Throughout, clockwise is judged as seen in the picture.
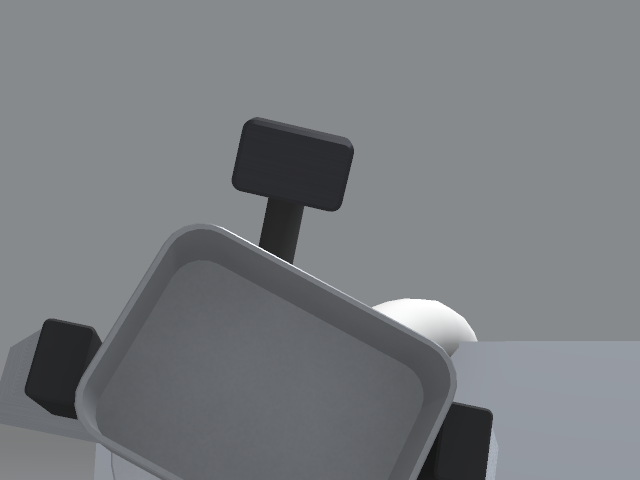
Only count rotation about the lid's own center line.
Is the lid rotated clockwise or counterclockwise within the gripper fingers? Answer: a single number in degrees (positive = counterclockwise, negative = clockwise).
-17
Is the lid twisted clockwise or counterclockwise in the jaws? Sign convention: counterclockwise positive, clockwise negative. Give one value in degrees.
-17
